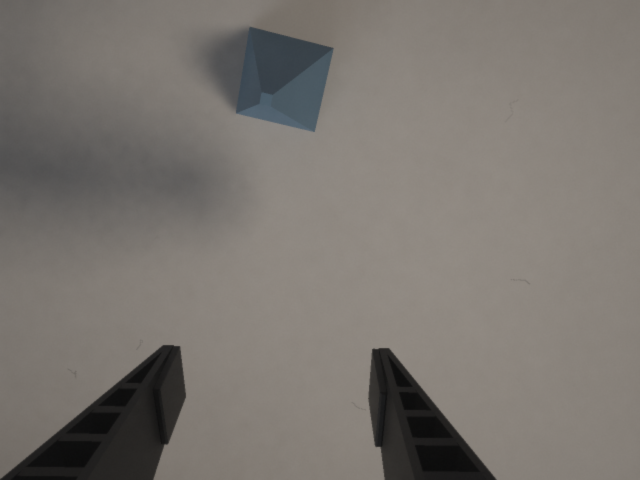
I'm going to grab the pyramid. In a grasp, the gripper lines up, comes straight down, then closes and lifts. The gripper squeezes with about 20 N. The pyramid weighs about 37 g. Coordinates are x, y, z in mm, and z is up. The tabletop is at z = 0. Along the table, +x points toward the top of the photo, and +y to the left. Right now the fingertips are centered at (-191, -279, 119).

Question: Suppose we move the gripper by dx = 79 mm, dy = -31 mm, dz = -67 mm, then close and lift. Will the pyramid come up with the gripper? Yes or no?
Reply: No
